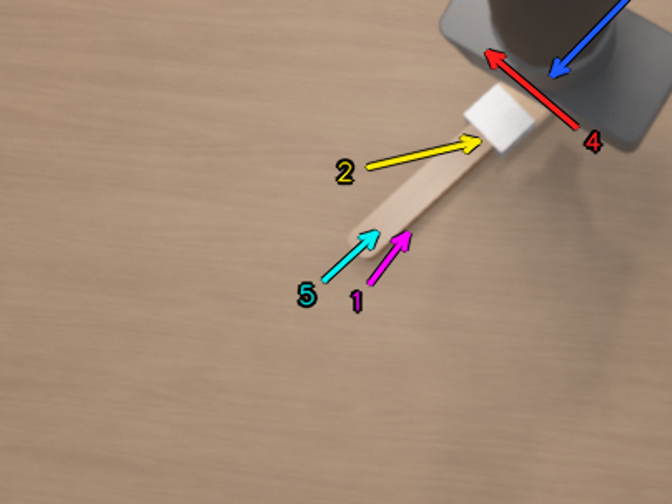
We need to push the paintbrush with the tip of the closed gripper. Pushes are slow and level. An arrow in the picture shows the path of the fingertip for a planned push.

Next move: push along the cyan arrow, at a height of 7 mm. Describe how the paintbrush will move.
It slides along with almost no turn.
